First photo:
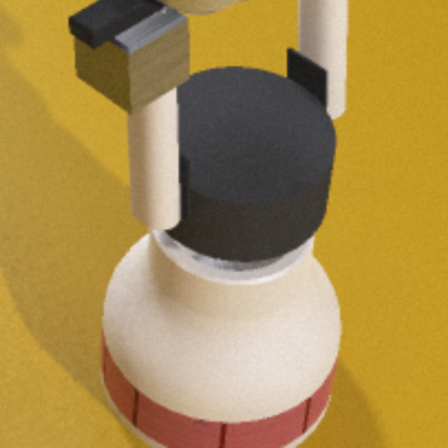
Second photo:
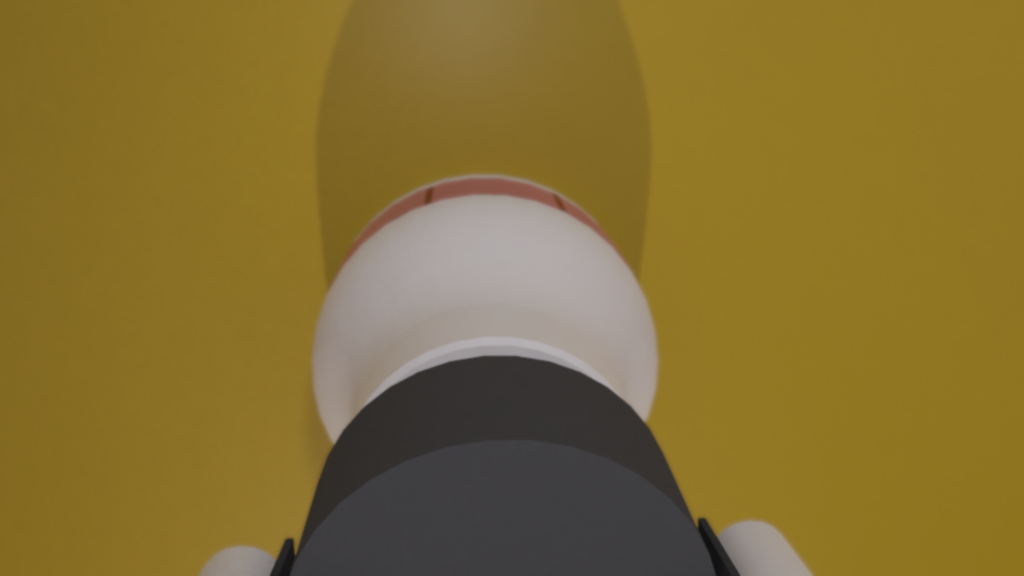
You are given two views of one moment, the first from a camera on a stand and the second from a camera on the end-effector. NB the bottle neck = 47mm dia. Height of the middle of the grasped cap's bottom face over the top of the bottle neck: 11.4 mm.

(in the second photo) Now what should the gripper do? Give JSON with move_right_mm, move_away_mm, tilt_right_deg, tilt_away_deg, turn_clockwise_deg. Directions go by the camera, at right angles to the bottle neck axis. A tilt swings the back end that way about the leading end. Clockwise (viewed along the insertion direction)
{"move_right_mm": 0.2, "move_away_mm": 0.0, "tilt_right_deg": 0, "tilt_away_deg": 0, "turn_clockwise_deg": 0}

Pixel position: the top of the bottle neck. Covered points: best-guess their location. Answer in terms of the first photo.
(233, 218)

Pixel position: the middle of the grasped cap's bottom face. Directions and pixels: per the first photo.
(235, 191)

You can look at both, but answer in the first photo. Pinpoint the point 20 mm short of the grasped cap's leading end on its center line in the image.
(241, 143)

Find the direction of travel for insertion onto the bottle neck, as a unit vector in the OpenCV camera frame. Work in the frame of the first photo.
[-0.02, 0.77, 0.64]

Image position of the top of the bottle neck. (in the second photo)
(494, 479)

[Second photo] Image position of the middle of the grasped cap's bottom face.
(496, 520)

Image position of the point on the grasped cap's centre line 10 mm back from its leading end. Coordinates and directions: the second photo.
(499, 563)

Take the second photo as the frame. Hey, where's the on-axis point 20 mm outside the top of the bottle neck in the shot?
(500, 556)

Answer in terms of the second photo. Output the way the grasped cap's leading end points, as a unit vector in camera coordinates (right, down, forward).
[-0.07, -0.31, 0.95]

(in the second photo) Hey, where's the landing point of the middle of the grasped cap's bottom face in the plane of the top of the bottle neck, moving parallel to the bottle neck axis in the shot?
(493, 479)

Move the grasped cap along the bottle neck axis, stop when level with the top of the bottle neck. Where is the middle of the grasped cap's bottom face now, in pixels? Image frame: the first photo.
(232, 218)
